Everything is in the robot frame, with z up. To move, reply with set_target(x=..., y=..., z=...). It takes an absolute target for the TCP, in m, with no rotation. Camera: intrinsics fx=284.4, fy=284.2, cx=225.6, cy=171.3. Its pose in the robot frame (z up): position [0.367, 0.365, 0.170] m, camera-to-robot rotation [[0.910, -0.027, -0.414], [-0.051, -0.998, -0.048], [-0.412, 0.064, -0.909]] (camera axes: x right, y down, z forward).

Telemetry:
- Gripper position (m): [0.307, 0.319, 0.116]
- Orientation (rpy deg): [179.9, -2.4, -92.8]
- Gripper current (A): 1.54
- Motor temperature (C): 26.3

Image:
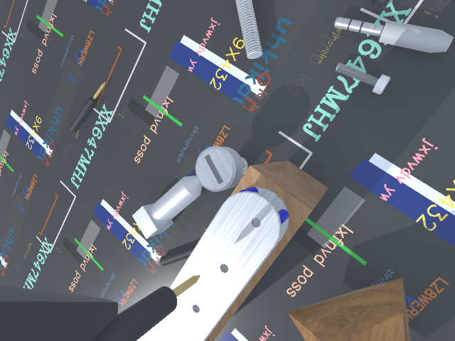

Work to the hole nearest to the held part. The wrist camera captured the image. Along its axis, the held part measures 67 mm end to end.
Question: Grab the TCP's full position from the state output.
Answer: [0.307, 0.319, 0.116]
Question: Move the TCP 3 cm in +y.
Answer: set_target(x=0.307, y=0.349, z=0.116)
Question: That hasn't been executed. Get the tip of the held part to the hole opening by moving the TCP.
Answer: set_target(x=0.313, y=0.319, z=0.105)
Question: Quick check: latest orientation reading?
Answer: [179.9, -2.4, -92.8]
